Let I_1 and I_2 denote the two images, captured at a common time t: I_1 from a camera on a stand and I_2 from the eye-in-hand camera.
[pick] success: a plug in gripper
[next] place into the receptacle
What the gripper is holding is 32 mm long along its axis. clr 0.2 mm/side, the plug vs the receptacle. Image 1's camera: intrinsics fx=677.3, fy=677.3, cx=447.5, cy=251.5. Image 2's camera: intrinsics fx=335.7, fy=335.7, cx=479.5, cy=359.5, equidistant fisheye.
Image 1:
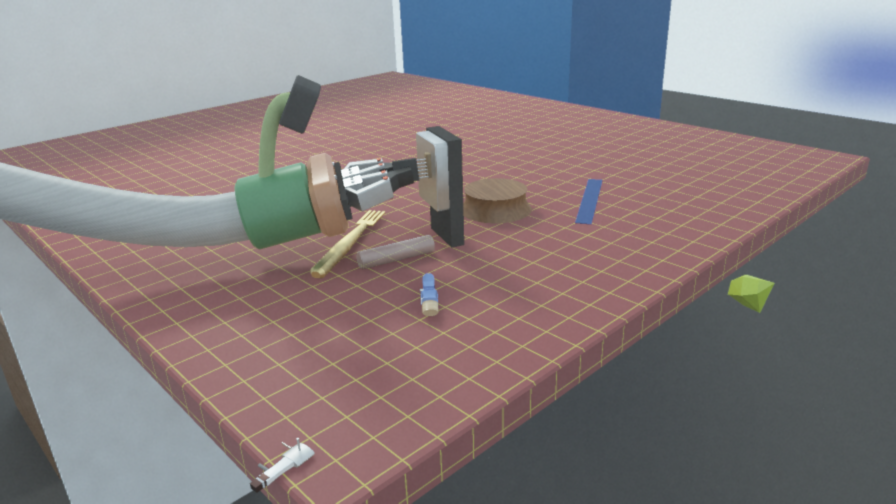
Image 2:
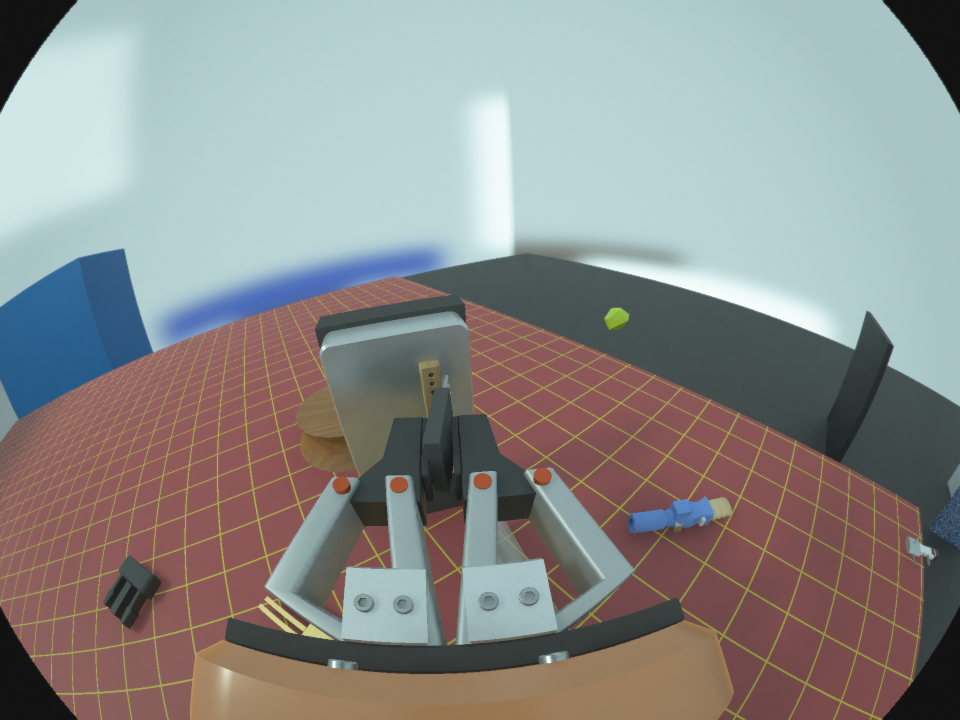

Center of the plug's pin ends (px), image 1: (427, 167)
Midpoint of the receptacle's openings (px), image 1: (426, 165)
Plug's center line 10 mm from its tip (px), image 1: (416, 169)
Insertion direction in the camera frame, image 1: [0.92, -0.20, 0.35]
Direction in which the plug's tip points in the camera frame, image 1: [0.99, -0.14, 0.01]
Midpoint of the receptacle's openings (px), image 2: (434, 397)
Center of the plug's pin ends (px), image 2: (449, 396)
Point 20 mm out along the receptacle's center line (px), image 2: (446, 431)
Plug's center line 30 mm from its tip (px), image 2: (438, 463)
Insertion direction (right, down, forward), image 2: [-0.29, -0.43, 0.85]
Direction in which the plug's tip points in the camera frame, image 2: [0.04, -0.54, 0.84]
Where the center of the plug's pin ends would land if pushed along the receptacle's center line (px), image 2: (448, 395)
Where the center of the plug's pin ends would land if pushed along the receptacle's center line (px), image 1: (428, 167)
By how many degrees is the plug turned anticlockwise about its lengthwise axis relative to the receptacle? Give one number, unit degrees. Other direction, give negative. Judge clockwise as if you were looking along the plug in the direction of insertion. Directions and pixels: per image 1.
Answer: 1.6
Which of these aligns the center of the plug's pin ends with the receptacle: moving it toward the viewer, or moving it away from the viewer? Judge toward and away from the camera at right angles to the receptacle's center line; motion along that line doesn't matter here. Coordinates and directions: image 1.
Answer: Away
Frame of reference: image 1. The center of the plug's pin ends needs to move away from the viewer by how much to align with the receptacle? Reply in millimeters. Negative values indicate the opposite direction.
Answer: 4.7
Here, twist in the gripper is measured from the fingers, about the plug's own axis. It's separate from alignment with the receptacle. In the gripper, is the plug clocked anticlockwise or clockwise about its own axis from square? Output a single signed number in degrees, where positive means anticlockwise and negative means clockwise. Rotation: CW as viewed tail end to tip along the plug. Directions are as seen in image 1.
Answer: 4.1
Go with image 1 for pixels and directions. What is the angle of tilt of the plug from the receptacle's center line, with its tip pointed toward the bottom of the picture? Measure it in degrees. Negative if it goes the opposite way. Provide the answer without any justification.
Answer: 1.4
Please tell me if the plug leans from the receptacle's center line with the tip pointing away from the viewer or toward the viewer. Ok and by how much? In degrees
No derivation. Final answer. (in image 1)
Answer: Toward, 20.2°
